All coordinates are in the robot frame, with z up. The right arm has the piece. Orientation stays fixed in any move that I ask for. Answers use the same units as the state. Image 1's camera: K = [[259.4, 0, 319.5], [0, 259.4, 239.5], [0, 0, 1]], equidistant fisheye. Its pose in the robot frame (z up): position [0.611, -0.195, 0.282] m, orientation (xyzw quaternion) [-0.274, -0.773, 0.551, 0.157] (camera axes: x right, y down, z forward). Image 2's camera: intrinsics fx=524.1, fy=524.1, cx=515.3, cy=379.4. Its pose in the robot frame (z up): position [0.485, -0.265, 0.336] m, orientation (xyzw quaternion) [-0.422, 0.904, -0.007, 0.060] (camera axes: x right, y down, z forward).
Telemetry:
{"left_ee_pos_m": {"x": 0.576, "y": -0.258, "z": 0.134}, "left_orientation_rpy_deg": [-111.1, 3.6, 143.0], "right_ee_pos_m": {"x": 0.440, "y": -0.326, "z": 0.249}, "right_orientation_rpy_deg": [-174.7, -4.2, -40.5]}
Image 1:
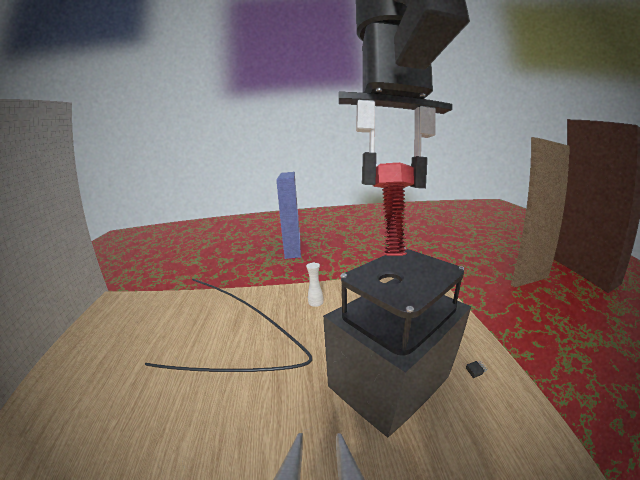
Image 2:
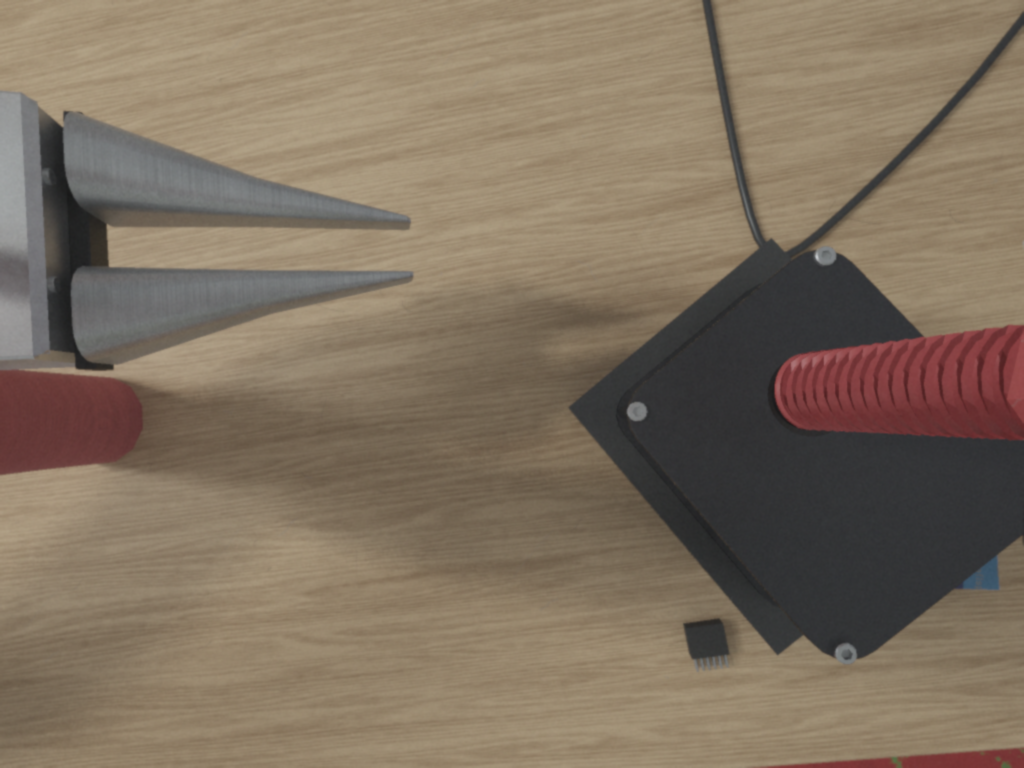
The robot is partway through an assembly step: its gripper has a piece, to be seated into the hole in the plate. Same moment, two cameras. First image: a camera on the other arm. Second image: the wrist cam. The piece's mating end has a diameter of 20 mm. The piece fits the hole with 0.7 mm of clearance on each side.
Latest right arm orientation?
[-174.7, -4.2, -40.5]
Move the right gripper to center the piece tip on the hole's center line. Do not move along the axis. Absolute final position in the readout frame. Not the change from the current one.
{"x": 0.431, "y": -0.336, "z": 0.249}
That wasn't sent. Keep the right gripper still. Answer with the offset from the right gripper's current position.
{"x": 0.000, "y": 0.000, "z": 0.000}
